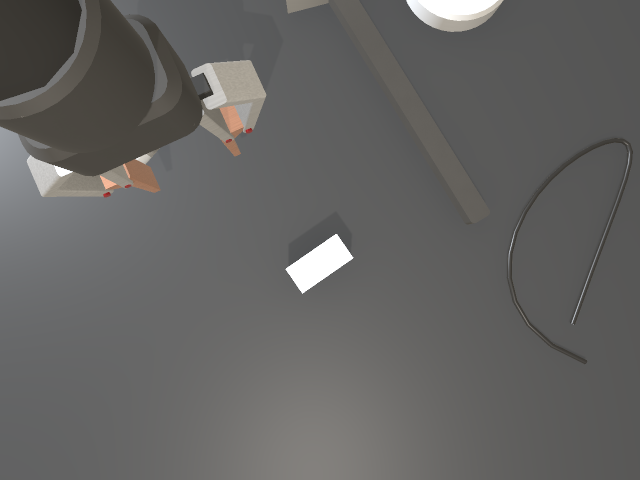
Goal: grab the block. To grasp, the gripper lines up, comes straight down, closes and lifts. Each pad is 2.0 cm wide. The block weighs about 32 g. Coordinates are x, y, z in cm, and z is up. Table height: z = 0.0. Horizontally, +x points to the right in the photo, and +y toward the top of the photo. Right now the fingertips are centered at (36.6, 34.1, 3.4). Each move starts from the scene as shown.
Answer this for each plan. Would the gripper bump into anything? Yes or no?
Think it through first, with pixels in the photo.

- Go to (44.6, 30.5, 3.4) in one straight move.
Path of the gripper's tip: (192, 161) to (295, 207)
Height above the table: 3.4 cm to 3.4 cm
Nothing is in the way.
Answer: No

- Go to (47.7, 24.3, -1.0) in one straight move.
Path of the gripper's tip: (192, 161) to (333, 283)
Height above the table: 3.4 cm to -1.0 cm
After 10.0 cm, a finger hits the block at (335, 234).
Answer: Yes
